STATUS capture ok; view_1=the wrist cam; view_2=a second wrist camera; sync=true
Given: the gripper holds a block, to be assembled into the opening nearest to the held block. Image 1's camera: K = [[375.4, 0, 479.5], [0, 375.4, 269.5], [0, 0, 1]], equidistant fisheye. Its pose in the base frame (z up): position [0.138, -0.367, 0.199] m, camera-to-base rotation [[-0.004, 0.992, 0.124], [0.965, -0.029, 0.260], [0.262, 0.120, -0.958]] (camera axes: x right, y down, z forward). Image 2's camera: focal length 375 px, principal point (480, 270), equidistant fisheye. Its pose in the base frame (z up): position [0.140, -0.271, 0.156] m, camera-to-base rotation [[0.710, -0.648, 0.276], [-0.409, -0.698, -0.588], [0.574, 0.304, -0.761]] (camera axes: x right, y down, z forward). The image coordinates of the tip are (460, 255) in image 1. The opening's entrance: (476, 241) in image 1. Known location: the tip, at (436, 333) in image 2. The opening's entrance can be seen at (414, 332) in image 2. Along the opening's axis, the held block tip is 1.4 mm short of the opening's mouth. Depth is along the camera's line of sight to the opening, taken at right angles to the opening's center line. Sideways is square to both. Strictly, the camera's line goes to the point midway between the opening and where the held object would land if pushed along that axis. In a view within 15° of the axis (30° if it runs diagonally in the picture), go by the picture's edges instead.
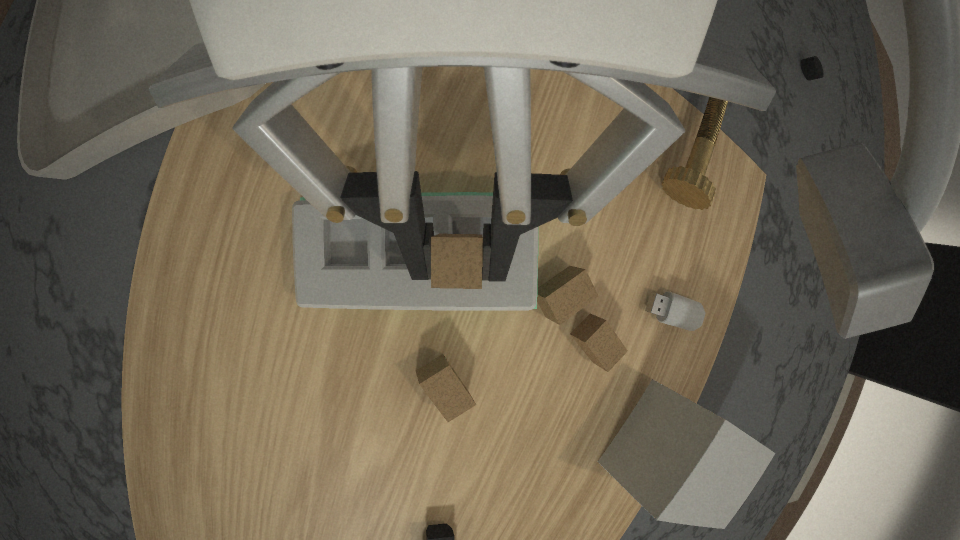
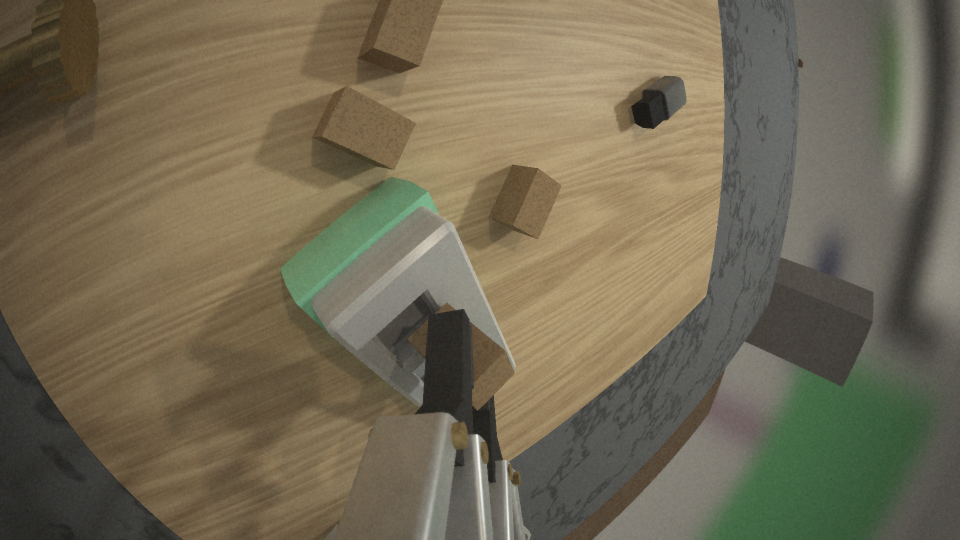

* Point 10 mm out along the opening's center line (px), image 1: (476, 243)

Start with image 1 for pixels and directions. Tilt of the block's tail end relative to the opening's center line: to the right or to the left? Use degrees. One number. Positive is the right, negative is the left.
-1

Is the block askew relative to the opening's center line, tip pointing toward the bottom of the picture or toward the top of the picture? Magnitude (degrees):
Up, 1 deg

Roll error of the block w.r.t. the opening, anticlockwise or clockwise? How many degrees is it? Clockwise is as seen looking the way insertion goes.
Clockwise, 1 deg
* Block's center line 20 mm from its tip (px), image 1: (456, 262)
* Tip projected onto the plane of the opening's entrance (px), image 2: (433, 330)

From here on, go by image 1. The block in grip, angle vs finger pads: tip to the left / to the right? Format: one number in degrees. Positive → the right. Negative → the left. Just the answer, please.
1

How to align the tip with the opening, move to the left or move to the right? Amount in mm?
Right, 5.4 mm

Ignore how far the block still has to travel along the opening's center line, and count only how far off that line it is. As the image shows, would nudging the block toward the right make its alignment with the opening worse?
No
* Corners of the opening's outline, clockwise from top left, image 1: (451, 217), (501, 217), (500, 266), (451, 266)
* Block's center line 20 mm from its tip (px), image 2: (483, 376)
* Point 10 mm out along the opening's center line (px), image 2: (435, 354)
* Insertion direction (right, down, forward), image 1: [-0.02, -0.12, 0.99]

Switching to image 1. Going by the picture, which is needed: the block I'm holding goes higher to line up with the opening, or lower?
higher

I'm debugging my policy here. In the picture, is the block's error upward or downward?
Downward
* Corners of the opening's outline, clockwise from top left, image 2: (376, 338), (425, 294), (447, 326), (404, 365)
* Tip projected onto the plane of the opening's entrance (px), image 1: (460, 254)

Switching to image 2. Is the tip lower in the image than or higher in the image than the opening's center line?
Higher

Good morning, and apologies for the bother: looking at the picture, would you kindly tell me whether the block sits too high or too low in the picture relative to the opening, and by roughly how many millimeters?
Too high, by 4.1 mm
